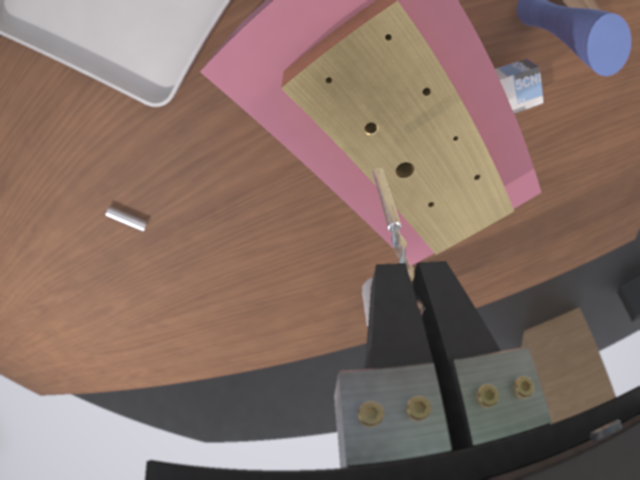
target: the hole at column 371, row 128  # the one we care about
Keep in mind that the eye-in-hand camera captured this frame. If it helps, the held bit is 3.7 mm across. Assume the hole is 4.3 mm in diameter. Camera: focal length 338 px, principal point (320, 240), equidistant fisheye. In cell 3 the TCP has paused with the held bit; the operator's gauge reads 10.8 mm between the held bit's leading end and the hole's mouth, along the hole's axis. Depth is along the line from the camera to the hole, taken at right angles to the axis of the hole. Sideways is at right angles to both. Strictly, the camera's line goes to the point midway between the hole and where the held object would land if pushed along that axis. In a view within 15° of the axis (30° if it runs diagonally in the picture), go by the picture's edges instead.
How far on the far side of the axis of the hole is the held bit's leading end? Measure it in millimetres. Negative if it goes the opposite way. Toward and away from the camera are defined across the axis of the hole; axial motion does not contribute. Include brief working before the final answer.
Leading end at (377, 171), hole at (371, 128)
Gap along the axis ≈ 10.8 mm
Pushed straight in, it lands at (372, 153)
Its miss has a component of 24.3 px to the far side
Scale that way ≈ 2.5 px/mm
Offset = 24.3 / 2.5 = 9.7 mm
=> 9.7
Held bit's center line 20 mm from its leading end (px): (390, 213)
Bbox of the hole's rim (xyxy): [364, 122, 377, 134]
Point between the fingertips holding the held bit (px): (407, 272)
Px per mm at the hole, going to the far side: 2.6
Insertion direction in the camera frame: [-0.05, -0.73, 0.68]
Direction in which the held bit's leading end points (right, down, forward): [-0.05, -0.73, 0.68]
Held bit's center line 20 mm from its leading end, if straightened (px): (390, 213)
